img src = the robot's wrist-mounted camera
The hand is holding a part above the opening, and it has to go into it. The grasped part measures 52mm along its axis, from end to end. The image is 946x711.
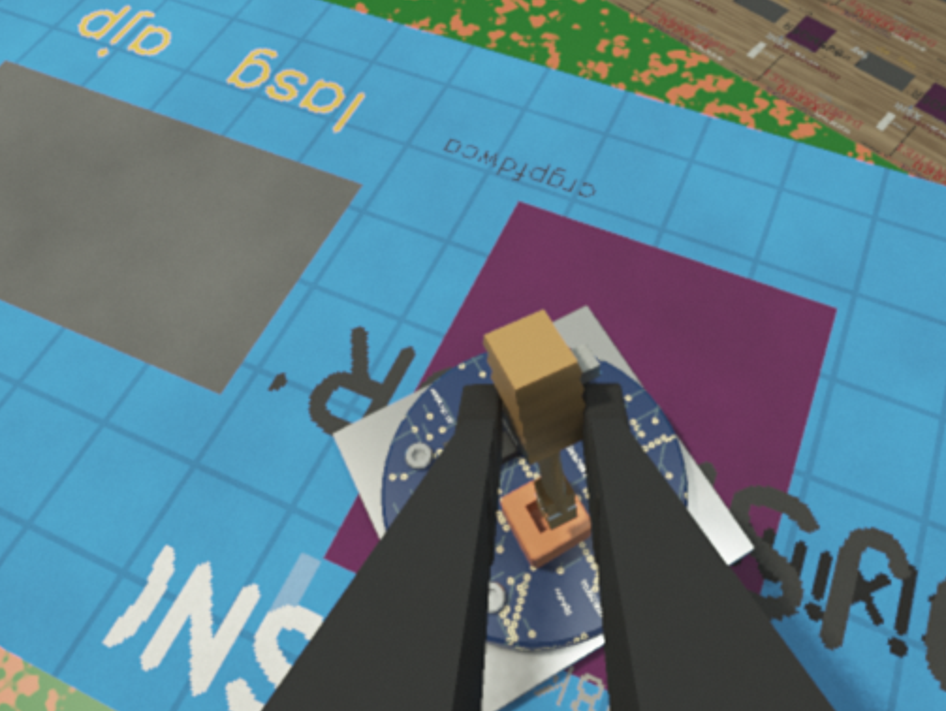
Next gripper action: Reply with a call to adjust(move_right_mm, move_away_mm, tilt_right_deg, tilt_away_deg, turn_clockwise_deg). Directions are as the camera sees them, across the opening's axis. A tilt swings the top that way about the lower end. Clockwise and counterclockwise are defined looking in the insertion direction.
adjust(-2.4, 3.6, 5, -10, -3)
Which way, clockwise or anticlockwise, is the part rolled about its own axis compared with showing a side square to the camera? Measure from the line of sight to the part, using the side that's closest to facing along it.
anticlockwise
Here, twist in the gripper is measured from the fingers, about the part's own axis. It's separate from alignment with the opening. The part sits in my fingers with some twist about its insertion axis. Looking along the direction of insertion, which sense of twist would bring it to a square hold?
Clockwise
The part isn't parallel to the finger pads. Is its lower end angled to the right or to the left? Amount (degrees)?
right, 5 deg
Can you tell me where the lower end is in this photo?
[558, 512]
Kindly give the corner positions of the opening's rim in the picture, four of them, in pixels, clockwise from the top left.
[524, 505], [552, 490], [568, 517], [540, 534]
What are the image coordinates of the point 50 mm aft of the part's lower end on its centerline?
[531, 357]
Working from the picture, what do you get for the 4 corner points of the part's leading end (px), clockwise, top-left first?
[537, 506], [564, 493], [578, 518], [551, 531]
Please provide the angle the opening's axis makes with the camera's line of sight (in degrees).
16 deg
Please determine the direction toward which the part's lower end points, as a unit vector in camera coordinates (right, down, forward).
[0.10, 0.68, 0.73]
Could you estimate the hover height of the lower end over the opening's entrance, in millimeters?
12.1 mm
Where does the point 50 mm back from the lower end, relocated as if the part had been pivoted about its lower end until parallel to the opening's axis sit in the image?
[561, 411]
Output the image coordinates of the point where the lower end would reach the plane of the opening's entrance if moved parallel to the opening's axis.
[557, 529]
